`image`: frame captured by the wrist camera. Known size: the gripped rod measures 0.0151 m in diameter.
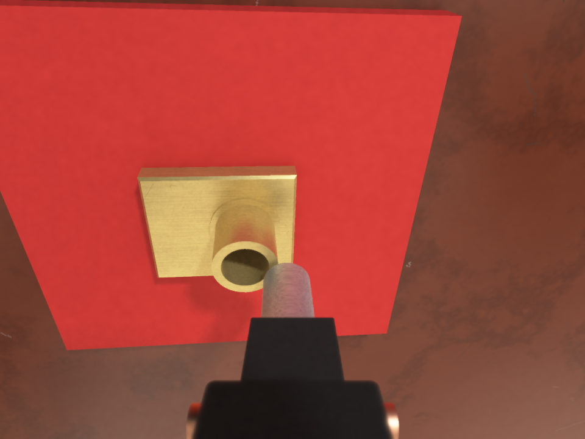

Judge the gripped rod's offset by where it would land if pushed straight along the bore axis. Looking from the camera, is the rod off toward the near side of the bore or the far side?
Far side
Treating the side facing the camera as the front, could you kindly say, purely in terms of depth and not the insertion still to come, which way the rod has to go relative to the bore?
Toward the front
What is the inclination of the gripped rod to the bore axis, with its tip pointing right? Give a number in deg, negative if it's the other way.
+3
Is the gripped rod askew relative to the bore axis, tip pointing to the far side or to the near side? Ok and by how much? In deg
Far side, 10 degrees
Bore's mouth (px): [245, 267]
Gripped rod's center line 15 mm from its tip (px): [287, 311]
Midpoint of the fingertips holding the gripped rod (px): [292, 366]
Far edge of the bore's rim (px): [246, 285]
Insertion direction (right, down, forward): [-0.09, -0.56, 0.82]
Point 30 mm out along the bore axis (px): [245, 344]
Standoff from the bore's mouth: 3 mm
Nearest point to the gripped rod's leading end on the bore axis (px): [245, 273]
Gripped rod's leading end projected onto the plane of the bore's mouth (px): [286, 277]
